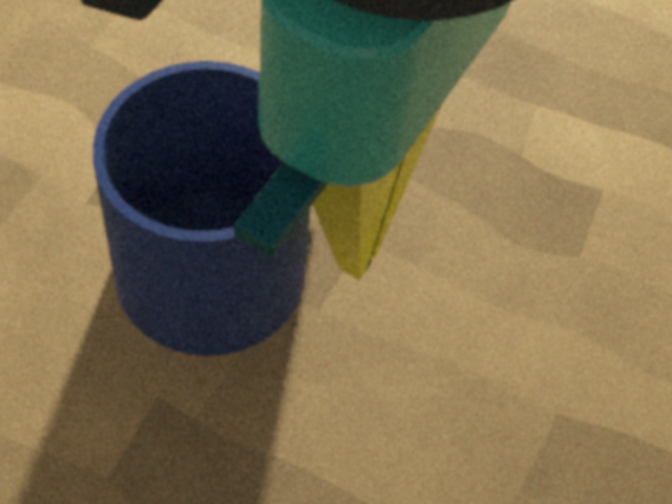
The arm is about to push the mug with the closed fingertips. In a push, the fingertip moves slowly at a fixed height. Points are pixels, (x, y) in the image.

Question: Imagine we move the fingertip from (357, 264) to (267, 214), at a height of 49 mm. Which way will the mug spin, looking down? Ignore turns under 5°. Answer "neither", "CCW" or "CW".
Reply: neither
